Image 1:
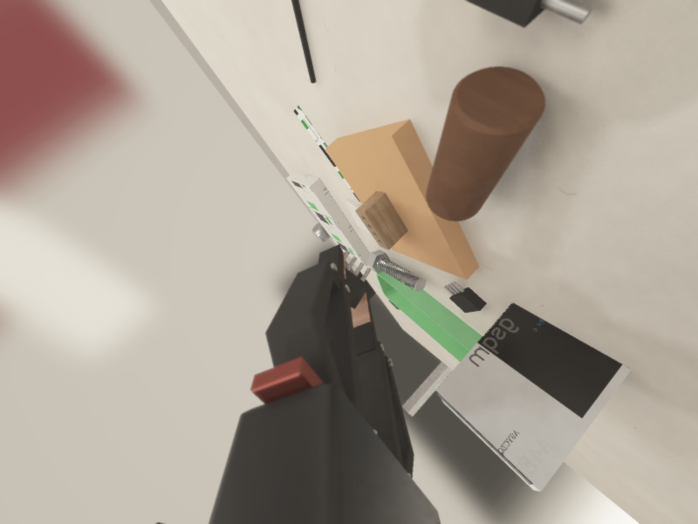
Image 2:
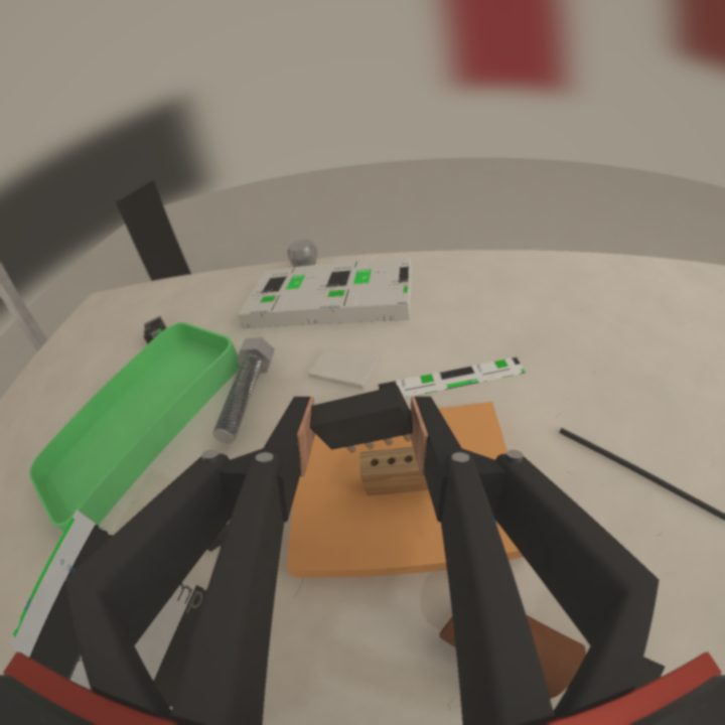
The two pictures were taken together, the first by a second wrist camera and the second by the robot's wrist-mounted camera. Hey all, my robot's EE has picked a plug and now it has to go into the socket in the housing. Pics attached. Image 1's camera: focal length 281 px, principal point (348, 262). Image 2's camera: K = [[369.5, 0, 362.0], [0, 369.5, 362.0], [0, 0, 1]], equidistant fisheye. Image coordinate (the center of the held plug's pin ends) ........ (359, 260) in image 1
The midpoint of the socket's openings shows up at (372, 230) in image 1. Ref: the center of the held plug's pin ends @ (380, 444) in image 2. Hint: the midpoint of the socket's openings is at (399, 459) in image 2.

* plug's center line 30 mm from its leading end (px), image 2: (353, 408)
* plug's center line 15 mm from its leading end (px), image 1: (348, 277)
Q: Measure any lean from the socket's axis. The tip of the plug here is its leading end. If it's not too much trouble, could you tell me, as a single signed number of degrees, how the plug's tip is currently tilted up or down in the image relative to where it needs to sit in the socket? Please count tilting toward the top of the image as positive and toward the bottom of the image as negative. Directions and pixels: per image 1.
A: +14°
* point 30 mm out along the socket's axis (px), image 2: (393, 420)
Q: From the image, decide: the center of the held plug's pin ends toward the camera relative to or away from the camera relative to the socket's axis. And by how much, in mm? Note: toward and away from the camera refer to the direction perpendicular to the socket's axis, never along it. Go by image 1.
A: toward, 2 mm
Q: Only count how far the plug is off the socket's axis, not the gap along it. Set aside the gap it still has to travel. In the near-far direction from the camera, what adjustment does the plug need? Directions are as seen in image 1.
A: Move it farther from the camera.
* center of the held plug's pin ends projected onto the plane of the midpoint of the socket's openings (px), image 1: (380, 238)
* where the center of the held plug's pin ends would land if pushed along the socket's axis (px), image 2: (385, 471)
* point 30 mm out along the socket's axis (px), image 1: (343, 258)
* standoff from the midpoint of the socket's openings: 23 mm
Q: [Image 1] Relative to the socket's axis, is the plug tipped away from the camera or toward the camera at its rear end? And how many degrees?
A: toward, 1°
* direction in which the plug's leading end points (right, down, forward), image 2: [0.34, 0.59, 0.73]
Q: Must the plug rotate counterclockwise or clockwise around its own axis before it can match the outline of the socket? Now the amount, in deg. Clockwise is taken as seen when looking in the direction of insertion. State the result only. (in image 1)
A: 0°
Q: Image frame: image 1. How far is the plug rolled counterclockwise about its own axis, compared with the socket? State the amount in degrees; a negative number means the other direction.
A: 0
